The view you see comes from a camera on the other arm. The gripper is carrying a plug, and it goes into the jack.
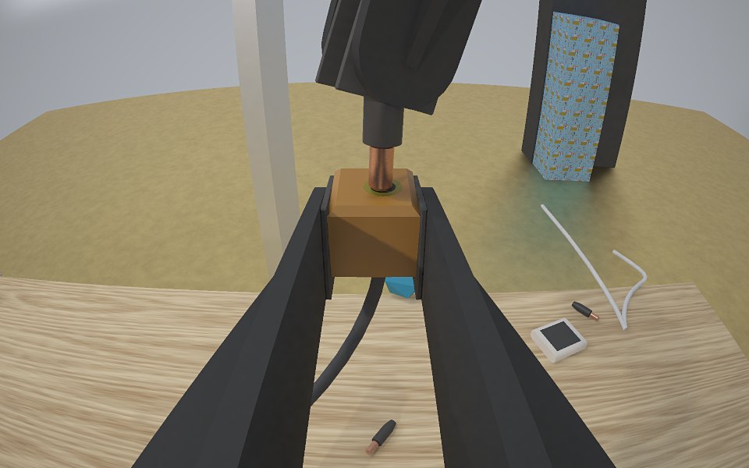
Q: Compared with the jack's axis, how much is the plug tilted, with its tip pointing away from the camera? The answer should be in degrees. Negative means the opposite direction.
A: -7
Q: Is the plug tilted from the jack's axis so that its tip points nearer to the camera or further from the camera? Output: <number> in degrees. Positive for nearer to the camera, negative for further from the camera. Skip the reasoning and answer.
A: 7
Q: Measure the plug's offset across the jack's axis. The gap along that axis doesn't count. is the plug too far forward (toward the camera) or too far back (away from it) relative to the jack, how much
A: too far forward, 1.6 mm
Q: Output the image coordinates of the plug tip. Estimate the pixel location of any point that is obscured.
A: (380, 188)
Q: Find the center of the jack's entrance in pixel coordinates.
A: (382, 186)
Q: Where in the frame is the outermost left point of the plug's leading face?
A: (371, 187)
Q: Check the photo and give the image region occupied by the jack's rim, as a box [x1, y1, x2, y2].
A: [370, 180, 395, 192]
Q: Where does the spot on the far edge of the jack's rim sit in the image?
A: (383, 180)
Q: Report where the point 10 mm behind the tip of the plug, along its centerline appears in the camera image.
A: (382, 146)
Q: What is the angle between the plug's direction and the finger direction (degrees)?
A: 16
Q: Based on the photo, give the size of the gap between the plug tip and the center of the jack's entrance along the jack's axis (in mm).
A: 0.5
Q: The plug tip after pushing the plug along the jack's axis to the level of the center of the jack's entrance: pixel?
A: (380, 189)
